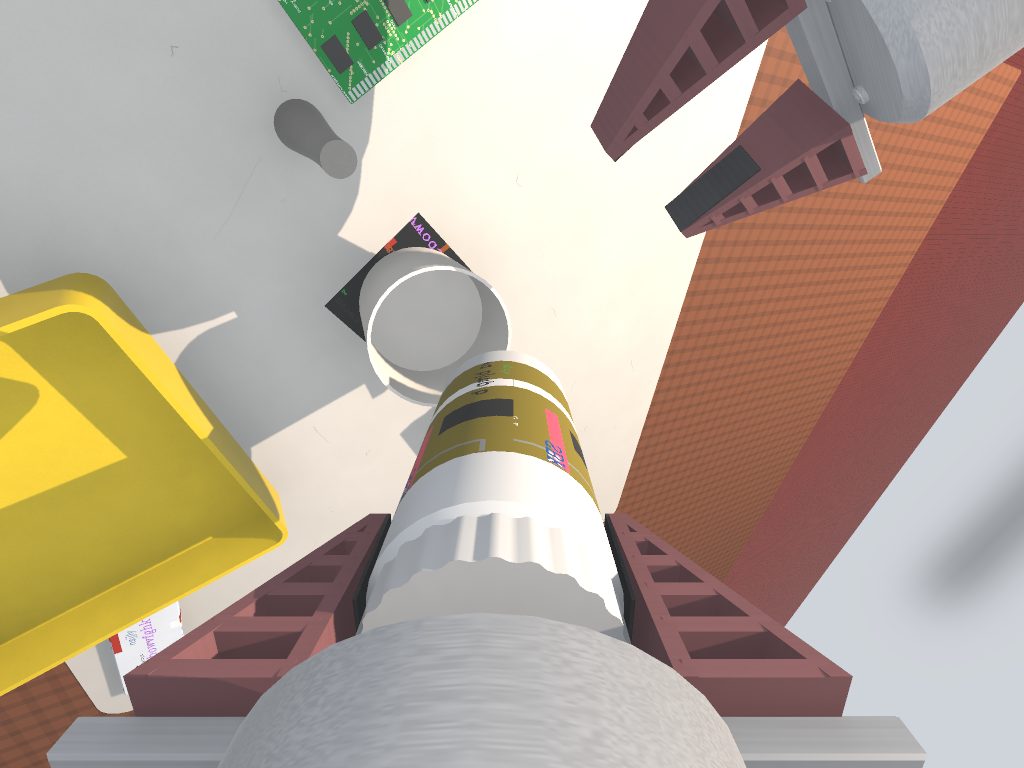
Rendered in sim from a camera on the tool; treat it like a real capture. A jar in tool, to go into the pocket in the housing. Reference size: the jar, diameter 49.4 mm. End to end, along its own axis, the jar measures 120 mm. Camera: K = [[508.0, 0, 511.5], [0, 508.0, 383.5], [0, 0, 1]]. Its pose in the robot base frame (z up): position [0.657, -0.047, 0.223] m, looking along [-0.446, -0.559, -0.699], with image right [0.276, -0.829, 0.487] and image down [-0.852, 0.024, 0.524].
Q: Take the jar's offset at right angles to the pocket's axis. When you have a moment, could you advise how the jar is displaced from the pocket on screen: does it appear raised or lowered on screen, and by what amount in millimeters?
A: Lowered, 27.2 mm

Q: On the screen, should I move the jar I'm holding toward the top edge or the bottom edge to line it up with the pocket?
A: top

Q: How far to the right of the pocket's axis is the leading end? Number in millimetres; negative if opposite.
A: 20.5

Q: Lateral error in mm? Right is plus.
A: 20.5 mm

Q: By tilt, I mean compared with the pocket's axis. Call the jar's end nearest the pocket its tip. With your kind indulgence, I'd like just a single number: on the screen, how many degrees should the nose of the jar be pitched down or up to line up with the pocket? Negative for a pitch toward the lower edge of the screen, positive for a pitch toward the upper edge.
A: +3°

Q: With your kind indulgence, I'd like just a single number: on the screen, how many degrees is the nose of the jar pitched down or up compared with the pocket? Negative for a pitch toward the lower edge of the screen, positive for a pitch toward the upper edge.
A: -3°

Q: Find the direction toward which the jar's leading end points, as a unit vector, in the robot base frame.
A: [-0.15, -0.54, -0.83]

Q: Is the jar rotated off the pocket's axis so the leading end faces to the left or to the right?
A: Right

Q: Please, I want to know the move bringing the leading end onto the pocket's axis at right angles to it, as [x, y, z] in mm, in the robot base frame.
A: [21.3, 24.5, -10.3]

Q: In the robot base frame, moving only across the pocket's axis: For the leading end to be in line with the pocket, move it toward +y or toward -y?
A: +y

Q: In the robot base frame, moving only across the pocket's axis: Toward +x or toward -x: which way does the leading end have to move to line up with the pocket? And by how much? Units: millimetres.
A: +x, 21.3 mm
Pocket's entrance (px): [442, 339]
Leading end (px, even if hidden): [503, 410]
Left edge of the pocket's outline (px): [371, 346]
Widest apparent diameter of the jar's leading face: 116 px
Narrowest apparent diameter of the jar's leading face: 107 px
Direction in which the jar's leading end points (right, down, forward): [0.00, -0.32, 0.95]
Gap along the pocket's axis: 11.5 mm
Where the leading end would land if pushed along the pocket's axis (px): [495, 399]
